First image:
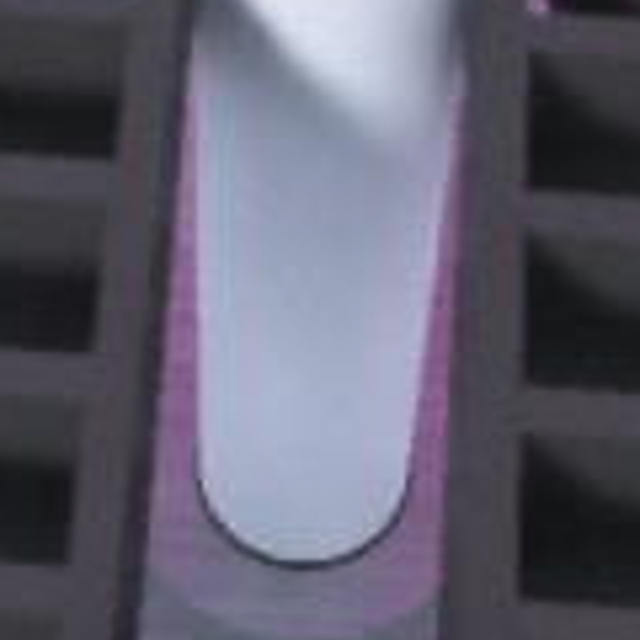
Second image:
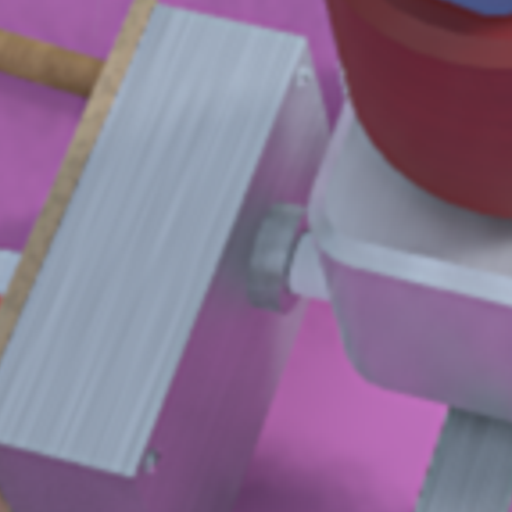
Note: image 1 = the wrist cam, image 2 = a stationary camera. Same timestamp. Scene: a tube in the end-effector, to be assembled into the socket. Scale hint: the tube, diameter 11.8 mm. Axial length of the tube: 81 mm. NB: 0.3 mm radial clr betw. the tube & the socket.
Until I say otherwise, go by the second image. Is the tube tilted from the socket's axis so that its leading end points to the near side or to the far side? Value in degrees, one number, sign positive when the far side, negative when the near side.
0
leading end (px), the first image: (303, 462)
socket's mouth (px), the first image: (303, 466)
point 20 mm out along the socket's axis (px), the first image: (313, 317)
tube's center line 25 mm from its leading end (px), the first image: (315, 269)
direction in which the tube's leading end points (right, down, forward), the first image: [-0.02, 0.52, 0.85]
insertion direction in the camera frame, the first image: [-0.02, 0.52, 0.86]
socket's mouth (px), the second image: (298, 261)
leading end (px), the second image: (299, 262)
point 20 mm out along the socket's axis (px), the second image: (396, 285)
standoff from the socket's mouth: 0 mm
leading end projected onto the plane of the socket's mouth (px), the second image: (298, 261)
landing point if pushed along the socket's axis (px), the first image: (303, 463)
